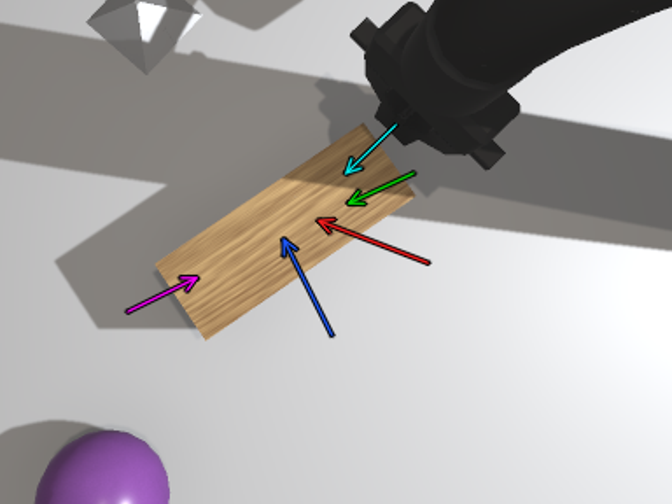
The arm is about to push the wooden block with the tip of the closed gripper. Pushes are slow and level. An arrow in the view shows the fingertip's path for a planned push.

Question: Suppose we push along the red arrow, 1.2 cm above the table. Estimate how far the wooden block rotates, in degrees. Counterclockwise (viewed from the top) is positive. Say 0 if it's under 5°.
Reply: 38
